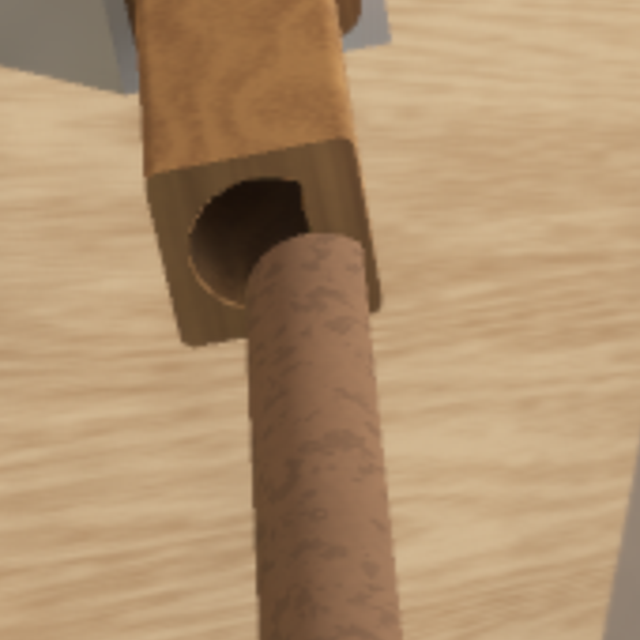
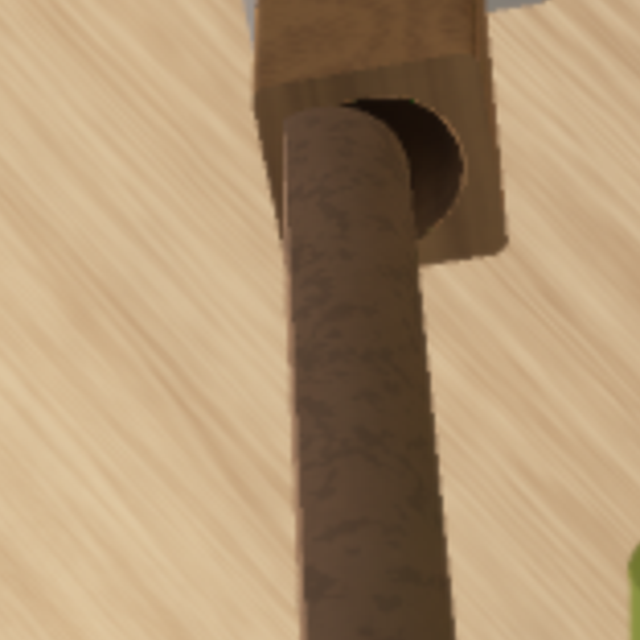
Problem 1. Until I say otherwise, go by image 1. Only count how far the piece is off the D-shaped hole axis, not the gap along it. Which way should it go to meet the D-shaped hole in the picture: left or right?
Left
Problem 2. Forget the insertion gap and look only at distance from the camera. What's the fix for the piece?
Move it toward the camera.
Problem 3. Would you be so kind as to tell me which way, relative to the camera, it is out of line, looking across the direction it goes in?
Away from the camera
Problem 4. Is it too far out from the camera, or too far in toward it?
Too far out from the camera, 2 mm.
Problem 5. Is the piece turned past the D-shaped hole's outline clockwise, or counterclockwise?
clockwise
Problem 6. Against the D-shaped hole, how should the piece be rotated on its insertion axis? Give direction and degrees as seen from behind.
Anticlockwise 11°
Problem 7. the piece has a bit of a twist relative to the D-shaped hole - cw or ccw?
cw
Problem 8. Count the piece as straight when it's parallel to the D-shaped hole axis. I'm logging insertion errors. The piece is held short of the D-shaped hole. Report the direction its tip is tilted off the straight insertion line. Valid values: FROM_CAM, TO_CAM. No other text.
FROM_CAM
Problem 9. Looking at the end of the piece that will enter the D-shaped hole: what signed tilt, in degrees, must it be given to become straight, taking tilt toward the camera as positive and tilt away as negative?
3°
